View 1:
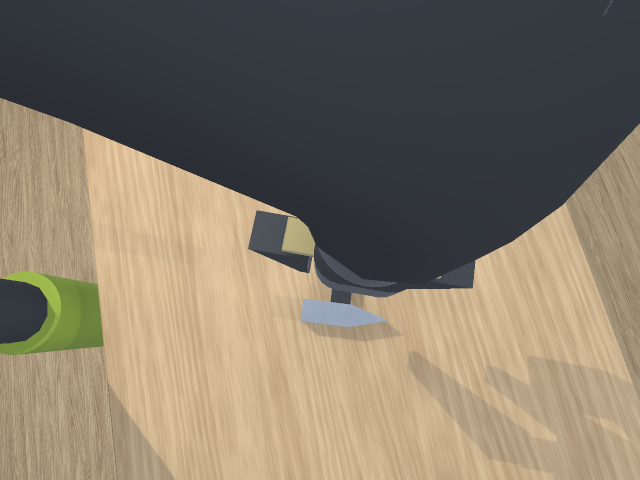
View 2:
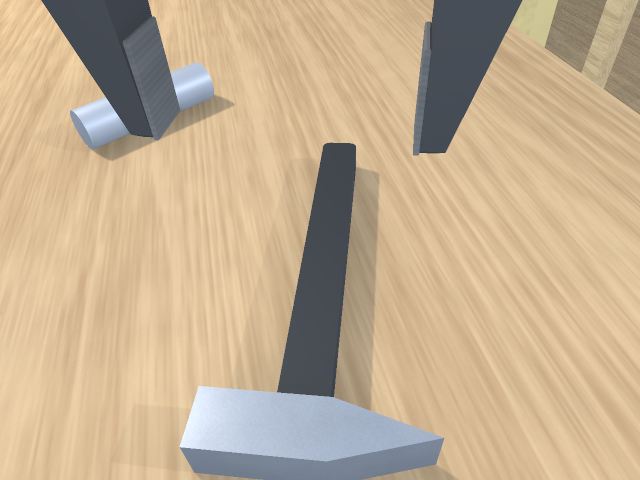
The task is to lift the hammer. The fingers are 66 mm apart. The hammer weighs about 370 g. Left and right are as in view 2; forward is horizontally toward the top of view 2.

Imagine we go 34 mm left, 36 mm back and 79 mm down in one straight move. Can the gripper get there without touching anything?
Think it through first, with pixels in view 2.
Path of the gripper's tip: (287, 131) to (200, 403)
Height above the table: 126 mm to 48 mm
Nothing is in the way.
Answer: Yes.
